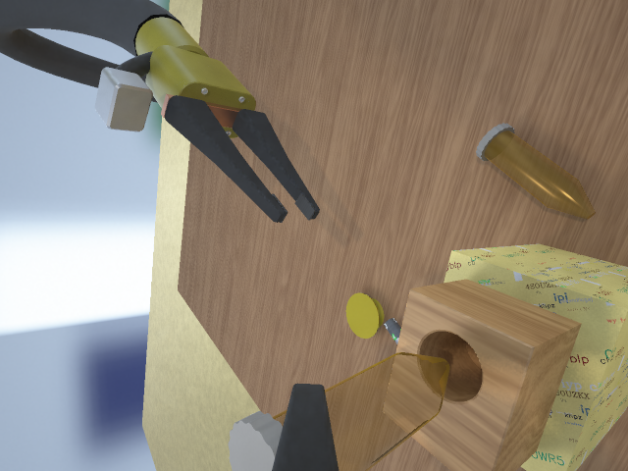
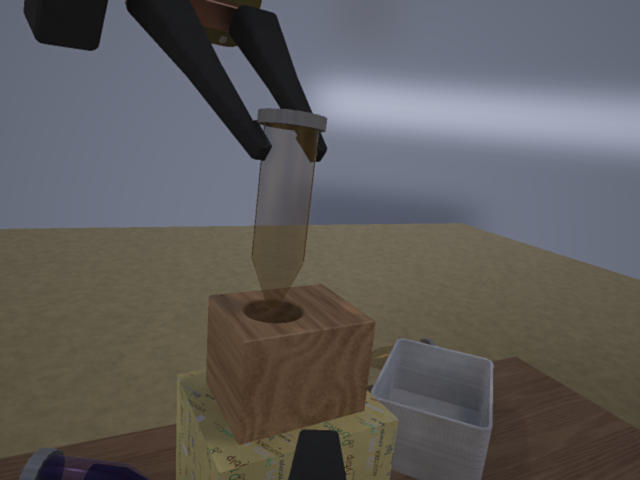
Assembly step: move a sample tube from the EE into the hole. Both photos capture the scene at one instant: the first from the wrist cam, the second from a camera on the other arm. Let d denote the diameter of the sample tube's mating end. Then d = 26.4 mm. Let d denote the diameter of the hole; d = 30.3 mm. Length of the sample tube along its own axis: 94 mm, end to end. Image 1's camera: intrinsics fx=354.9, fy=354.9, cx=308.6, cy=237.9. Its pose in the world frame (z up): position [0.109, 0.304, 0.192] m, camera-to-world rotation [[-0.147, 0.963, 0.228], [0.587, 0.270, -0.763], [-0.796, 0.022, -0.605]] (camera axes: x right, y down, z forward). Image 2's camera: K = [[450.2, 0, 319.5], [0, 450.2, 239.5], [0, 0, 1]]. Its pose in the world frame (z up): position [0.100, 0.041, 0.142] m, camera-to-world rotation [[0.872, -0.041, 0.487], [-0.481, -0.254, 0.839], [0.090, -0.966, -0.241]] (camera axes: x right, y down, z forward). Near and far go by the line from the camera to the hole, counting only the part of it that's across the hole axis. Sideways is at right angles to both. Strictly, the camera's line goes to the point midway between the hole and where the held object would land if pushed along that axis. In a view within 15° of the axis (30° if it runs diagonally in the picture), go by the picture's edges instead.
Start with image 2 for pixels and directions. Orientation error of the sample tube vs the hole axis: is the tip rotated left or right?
Left
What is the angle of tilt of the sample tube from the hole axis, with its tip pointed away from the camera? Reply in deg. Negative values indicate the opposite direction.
-5
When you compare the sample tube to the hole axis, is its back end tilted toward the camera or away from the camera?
Away
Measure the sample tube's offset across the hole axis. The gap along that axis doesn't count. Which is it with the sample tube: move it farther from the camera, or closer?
Move it farther from the camera, 0.9 mm.
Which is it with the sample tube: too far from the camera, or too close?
Too close to the camera, 0.9 mm.
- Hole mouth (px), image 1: (447, 366)
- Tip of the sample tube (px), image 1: (442, 365)
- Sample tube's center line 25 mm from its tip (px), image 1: (409, 387)
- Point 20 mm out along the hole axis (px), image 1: (419, 378)
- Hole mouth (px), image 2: (273, 309)
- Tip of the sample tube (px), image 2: (273, 305)
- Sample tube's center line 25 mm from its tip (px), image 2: (278, 257)
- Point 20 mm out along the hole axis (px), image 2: (276, 272)
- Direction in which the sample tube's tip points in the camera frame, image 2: [-0.12, 0.98, 0.15]
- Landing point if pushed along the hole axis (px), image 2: (272, 310)
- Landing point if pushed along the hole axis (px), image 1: (446, 364)
